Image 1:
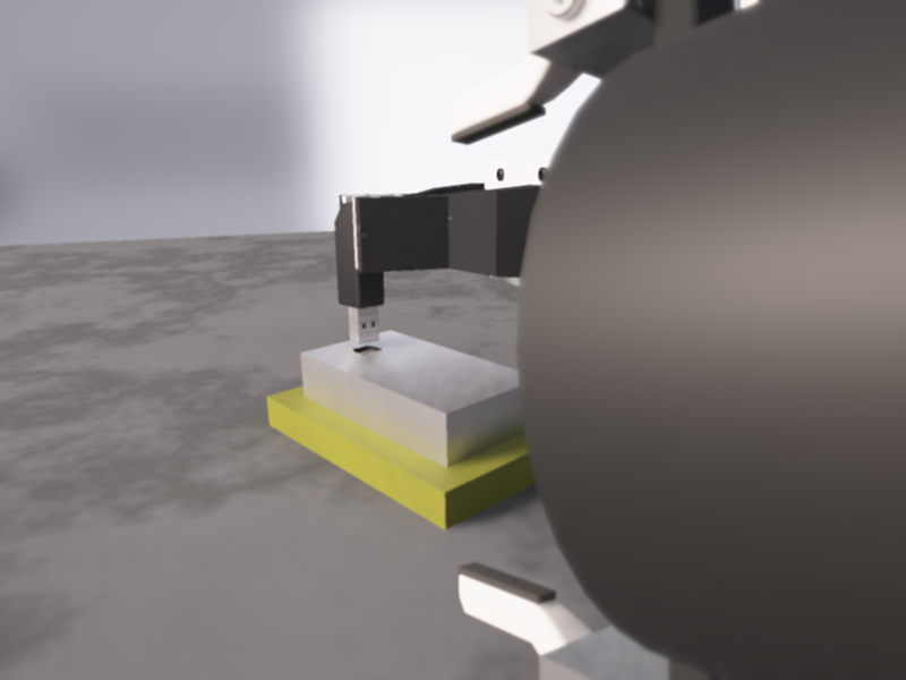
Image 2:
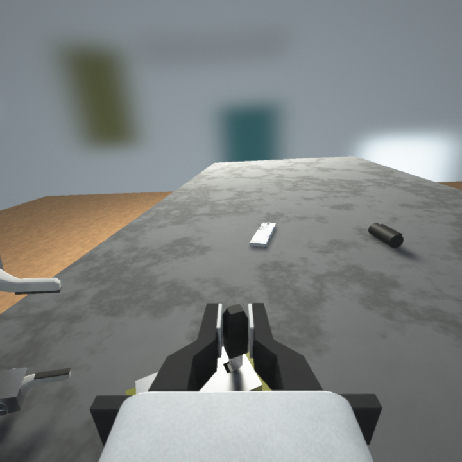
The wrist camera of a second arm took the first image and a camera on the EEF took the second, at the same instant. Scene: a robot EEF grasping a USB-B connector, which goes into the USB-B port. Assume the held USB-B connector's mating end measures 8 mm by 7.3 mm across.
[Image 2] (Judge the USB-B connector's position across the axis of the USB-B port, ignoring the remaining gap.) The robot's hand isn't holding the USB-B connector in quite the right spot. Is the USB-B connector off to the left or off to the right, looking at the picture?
It's off to the right.

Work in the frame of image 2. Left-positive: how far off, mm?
-4 mm

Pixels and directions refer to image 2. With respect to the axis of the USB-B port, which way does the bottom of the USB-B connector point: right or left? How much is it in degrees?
Left, 3°

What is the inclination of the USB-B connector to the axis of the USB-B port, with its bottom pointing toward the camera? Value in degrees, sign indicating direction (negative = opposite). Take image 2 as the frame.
-1

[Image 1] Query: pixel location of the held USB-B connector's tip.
[363, 340]

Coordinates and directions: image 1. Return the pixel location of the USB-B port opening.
[366, 349]

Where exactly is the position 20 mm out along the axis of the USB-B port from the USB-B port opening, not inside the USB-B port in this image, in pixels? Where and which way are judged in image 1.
[362, 289]

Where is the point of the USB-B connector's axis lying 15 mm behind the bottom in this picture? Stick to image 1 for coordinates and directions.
[361, 295]

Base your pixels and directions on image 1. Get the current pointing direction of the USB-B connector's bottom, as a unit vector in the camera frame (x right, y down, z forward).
[0.01, 0.97, 0.24]

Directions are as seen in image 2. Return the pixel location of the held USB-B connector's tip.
[235, 363]

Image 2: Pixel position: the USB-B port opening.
[230, 366]

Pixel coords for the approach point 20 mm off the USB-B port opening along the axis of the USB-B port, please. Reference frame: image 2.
[228, 343]

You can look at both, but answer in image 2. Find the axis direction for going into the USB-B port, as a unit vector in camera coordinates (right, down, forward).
[0.06, 0.93, 0.37]

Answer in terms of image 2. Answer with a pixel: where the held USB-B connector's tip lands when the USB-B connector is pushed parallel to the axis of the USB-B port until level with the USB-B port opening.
[236, 366]

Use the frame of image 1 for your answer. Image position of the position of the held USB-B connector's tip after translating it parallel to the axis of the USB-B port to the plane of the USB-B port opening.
[363, 346]
